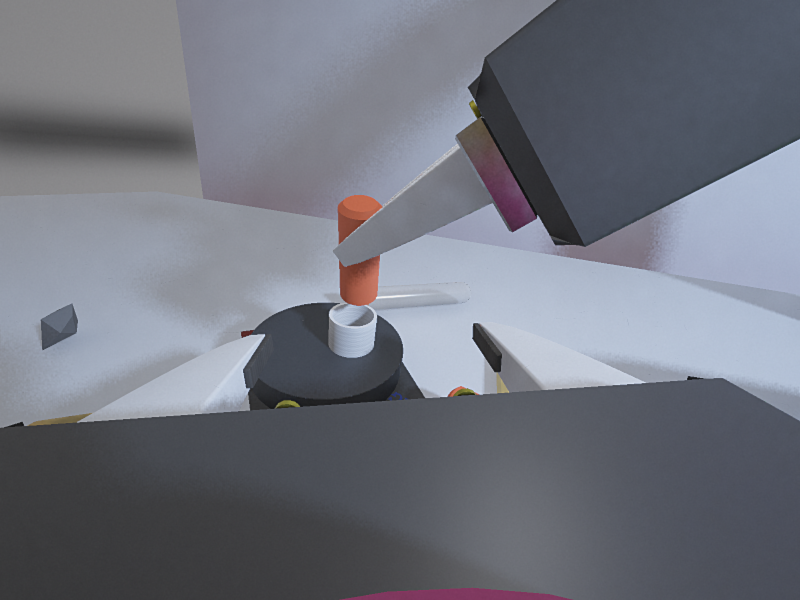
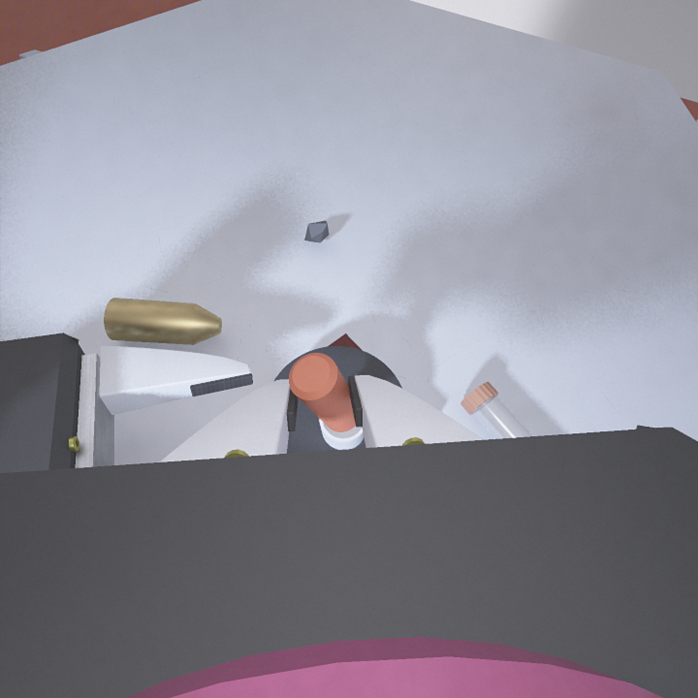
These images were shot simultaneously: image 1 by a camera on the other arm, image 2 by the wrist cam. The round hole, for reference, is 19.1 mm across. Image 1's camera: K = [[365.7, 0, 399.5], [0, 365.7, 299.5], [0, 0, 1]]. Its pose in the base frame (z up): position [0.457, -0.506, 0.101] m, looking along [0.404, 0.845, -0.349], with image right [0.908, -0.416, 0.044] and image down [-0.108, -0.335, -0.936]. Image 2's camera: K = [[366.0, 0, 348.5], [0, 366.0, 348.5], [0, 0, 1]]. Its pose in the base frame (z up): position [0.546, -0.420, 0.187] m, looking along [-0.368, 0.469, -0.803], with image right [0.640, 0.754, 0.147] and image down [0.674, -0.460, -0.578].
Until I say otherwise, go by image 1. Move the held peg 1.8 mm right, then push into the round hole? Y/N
No. That move goes the wrong way. Swing the held peg's rear end 2 degrees right and 12 degrees away from the camera, pivoting on its leading end. Move the held peg 1.8 mm left. Then guide it straight in.
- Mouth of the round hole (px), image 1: (353, 314)
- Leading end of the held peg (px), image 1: (358, 296)
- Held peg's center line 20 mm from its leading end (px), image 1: (359, 259)
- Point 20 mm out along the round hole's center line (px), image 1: (356, 275)
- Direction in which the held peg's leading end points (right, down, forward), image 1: [-0.09, 0.73, 0.68]
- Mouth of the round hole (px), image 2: (343, 417)
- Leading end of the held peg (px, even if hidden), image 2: (343, 414)
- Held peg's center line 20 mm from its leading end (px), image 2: (331, 399)
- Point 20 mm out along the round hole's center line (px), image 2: (342, 402)
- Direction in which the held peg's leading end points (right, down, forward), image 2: [0.21, 0.44, 0.87]
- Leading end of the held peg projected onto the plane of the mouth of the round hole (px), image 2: (343, 421)
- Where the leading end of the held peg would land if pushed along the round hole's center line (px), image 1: (357, 315)
